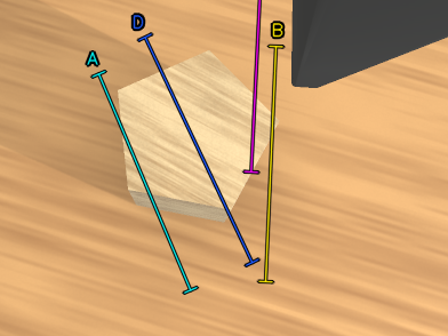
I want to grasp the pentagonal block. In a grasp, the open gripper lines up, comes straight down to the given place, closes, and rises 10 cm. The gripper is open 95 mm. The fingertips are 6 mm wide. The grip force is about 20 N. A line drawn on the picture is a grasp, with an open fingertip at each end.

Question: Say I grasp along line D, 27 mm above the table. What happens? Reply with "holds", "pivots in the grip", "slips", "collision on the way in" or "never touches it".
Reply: holds
